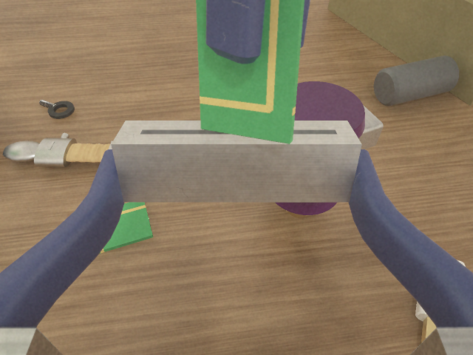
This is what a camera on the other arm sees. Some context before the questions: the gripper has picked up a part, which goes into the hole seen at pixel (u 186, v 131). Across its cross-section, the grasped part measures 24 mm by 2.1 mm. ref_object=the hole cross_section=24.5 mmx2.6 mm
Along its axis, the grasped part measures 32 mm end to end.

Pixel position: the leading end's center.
(244, 135)

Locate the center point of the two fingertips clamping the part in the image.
(254, 53)

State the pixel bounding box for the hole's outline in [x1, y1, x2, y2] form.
[140, 129, 230, 134]

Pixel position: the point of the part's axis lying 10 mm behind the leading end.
(245, 95)

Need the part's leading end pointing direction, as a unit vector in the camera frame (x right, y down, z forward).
[-0.01, 0.89, 0.45]

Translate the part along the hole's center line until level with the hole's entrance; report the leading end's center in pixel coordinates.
(244, 147)

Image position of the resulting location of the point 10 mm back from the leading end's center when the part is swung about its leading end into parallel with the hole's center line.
(245, 96)

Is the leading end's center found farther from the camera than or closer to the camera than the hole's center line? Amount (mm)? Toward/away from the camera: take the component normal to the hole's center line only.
9.8 mm closer

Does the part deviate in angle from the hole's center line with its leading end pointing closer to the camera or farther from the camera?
closer

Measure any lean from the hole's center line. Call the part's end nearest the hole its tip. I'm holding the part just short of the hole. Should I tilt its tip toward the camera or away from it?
Away from the camera.

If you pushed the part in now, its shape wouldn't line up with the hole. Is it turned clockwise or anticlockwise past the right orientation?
It's turned clockwise past it.

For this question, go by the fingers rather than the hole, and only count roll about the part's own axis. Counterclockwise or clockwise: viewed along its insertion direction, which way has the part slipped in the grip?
It has slipped counterclockwise in the grip.

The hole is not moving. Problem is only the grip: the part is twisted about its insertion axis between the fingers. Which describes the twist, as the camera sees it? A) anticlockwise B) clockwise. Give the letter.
A

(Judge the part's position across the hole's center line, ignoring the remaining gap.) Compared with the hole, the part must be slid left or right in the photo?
Left

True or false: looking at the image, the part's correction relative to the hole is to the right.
False

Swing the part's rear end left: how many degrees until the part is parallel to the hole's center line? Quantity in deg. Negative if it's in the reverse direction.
+1

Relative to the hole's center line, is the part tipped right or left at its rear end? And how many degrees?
1° right
